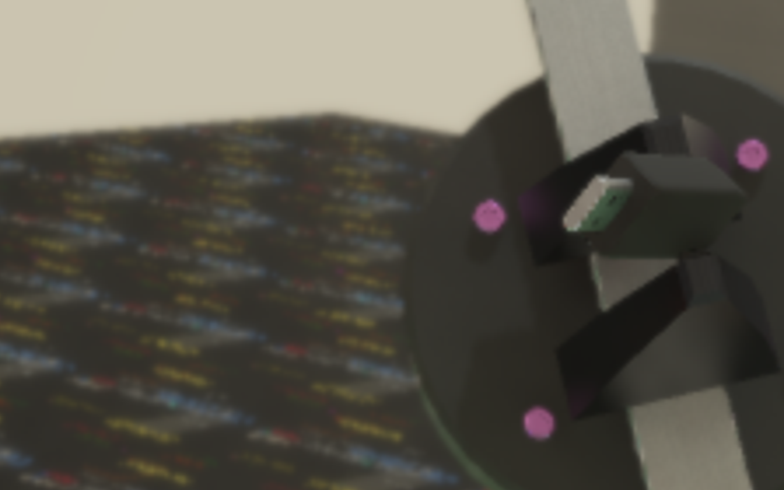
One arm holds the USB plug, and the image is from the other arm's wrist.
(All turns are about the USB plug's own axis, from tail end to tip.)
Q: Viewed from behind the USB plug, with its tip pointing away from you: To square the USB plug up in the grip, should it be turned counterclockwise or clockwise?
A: Counterclockwise

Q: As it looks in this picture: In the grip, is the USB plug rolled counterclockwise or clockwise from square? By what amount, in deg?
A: 31° counterclockwise
